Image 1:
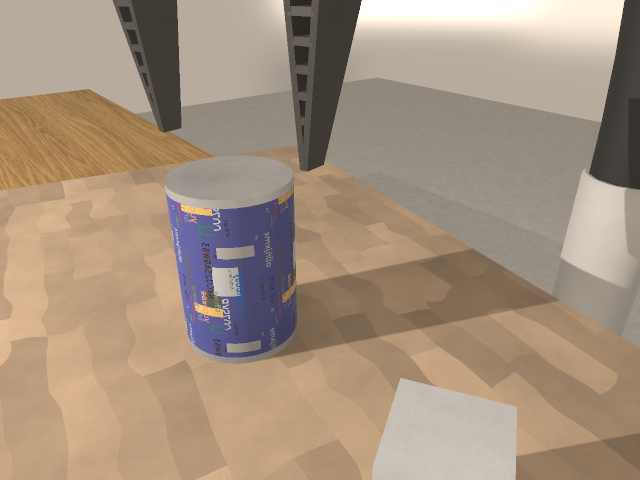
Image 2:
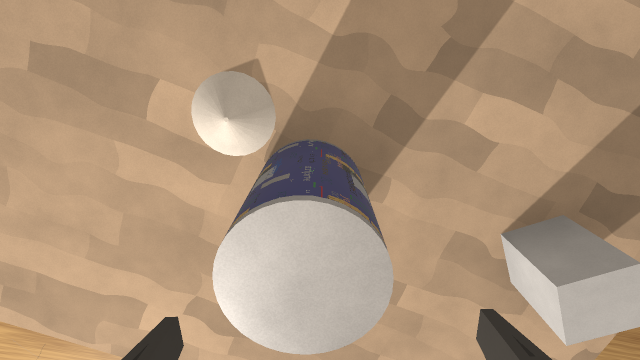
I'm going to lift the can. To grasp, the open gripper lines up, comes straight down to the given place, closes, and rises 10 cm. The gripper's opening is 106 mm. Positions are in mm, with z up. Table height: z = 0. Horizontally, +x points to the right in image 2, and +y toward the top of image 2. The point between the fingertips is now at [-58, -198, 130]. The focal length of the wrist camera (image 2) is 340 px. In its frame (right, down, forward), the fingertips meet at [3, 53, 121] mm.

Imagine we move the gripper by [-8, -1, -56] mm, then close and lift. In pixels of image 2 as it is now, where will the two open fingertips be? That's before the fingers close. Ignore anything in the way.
[208, 251] and [414, 245]

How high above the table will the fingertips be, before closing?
74 mm

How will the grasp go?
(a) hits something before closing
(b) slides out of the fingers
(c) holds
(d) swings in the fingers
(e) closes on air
c

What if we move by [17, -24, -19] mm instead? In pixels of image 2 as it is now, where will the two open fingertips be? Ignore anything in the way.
[243, 343] and [489, 337]

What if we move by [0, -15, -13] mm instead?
[198, 336] and [458, 329]
